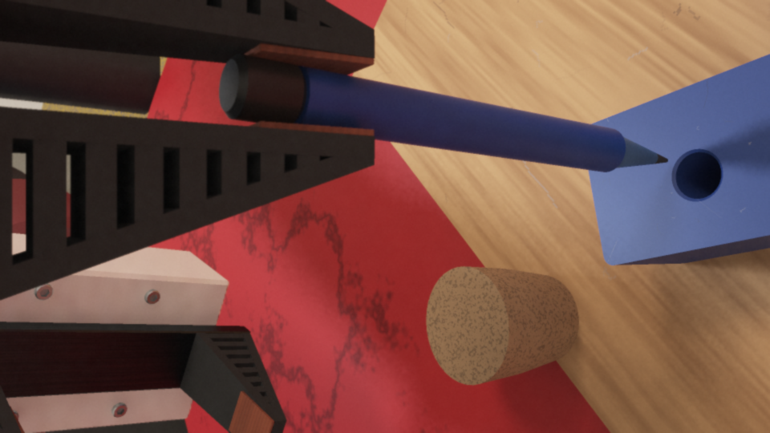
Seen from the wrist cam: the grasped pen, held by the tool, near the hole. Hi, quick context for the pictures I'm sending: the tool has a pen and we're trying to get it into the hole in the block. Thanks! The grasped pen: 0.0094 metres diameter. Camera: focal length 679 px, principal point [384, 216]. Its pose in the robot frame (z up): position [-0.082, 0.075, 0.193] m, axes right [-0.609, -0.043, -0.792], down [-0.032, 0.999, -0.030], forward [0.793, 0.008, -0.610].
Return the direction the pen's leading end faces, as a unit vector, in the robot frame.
[-0.05, 0.02, -1.00]

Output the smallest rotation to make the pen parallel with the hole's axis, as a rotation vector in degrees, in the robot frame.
[-1, -3, 0]

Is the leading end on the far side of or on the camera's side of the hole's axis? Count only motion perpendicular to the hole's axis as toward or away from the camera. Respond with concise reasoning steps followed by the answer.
Leading end at [666, 160], hole at [696, 175]
Gap along the axis ≈ 2.5 mm
Pushed straight in, it lands at [672, 161]
Its miss has a component of 26.6 px away from the camera
Scale that way ≈ 4.14 px/mm
Offset = 26.6 / 4.14 = 6.4 mm
Answer: far side

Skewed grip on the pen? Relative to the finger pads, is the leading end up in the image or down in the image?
down

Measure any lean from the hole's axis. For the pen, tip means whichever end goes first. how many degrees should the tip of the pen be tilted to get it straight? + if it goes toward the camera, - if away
-3°

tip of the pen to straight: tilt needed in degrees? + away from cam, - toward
+3°

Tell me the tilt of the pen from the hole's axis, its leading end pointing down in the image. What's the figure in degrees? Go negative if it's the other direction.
1

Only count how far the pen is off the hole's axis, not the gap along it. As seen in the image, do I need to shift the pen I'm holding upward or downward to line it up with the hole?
downward

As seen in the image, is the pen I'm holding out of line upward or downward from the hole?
upward

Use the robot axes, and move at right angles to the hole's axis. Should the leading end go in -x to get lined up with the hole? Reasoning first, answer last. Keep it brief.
Move down in the image ≈ 2.4 mm, along [0.15, 0.99, 0.00]
Move away from the camera ≈ -6.4 mm, along [0.99, -0.15, 0.00]
x: 2.4 × 0.15 + -6.4 × 0.99 = -6.0 mm
Answer: yes

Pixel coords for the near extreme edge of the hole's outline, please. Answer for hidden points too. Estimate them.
[719, 178]

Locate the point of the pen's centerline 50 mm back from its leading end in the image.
[510, 133]

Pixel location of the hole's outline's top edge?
[701, 151]

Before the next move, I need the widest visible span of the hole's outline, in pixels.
48 px

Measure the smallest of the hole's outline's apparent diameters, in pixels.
45 px

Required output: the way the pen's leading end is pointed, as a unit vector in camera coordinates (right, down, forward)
[0.82, 0.05, 0.57]

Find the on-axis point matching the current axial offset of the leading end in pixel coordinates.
[690, 174]
